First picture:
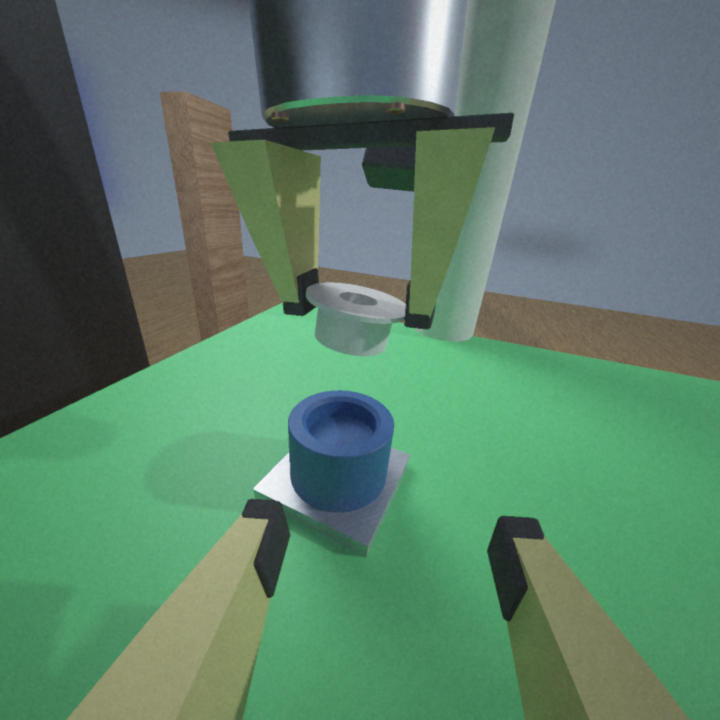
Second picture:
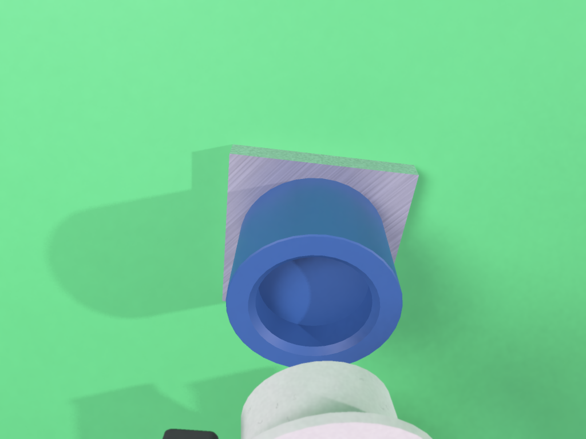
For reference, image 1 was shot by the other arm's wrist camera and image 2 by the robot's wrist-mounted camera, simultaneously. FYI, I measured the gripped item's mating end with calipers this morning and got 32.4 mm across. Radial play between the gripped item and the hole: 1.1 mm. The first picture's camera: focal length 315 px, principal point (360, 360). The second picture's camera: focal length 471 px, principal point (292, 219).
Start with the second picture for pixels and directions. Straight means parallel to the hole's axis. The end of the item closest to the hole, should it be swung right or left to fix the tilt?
It should be swung right.
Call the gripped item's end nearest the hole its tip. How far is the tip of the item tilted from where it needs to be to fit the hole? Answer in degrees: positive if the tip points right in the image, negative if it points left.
-7°
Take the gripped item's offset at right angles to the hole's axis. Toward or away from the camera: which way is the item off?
Toward the camera
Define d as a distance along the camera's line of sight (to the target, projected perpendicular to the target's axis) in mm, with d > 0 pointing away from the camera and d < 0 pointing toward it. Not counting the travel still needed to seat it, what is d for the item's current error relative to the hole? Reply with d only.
-5
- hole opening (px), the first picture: (341, 418)
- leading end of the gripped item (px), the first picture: (350, 339)
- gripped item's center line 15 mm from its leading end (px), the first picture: (357, 307)
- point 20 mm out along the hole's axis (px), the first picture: (344, 383)
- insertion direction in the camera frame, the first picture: [-0.08, 0.89, 0.46]
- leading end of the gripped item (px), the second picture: (317, 416)
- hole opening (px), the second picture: (313, 309)
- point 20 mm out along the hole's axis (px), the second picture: (315, 361)
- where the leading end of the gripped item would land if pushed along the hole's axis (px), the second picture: (313, 294)
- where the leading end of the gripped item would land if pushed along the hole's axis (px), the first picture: (345, 412)
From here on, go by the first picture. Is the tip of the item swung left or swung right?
It's swung left.
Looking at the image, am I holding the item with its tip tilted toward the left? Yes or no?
Yes
